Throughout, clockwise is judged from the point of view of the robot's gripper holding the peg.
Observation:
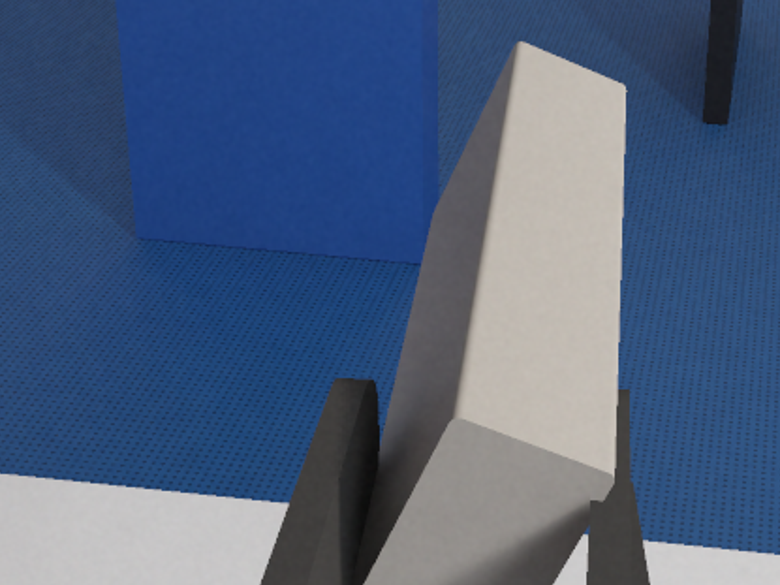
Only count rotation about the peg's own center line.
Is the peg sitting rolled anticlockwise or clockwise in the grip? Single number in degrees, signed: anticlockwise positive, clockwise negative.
-23
